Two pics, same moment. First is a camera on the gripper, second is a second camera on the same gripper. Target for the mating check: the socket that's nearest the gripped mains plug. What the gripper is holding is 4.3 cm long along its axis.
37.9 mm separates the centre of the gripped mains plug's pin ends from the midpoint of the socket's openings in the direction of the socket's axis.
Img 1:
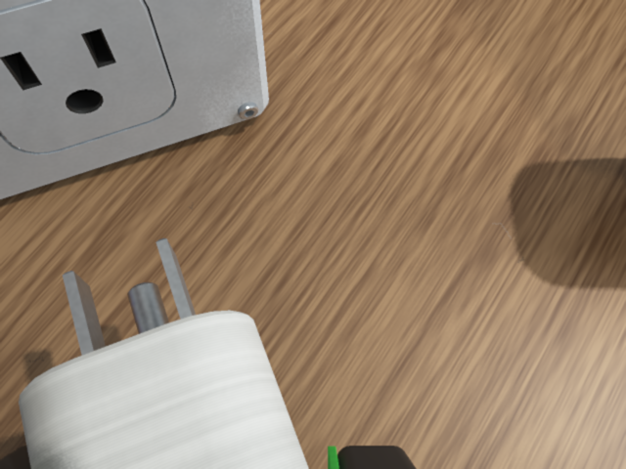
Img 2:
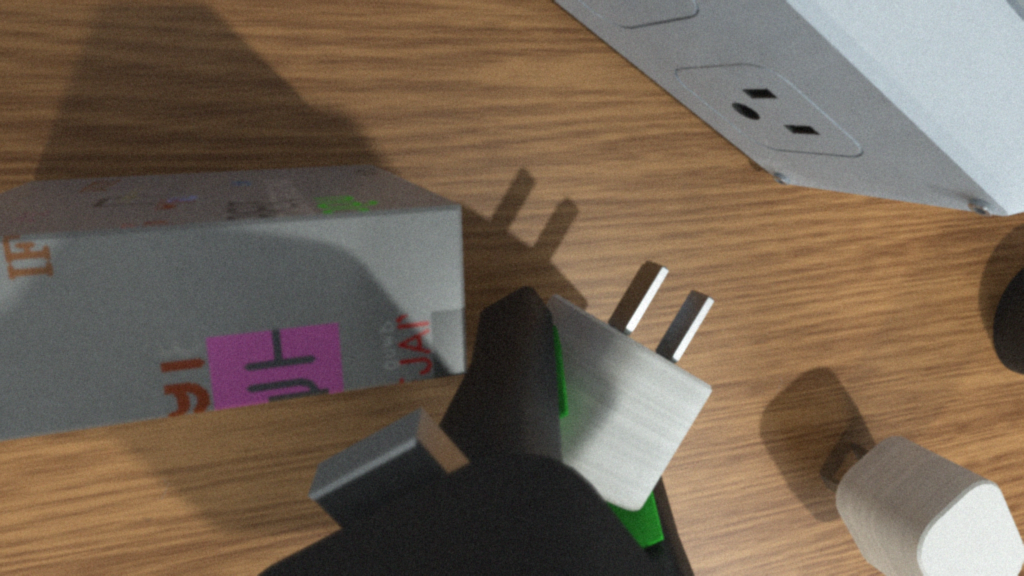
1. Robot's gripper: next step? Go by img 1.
It's lined up and straight, so slide it straight in.
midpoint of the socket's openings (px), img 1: (72, 80)
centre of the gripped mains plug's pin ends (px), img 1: (131, 275)
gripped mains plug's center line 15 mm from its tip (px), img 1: (159, 371)
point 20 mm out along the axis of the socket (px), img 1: (99, 175)
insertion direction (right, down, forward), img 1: [-0.37, -0.85, 0.38]
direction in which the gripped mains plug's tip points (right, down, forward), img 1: [-0.37, -0.85, 0.37]
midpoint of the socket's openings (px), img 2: (763, 111)
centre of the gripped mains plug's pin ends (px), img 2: (667, 273)
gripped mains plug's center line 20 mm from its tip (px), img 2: (616, 358)
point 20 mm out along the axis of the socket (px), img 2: (712, 197)
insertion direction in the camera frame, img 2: [0.51, -0.86, -0.02]
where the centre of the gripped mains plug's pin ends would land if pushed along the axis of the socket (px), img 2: (764, 112)
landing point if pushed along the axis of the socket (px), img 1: (75, 80)
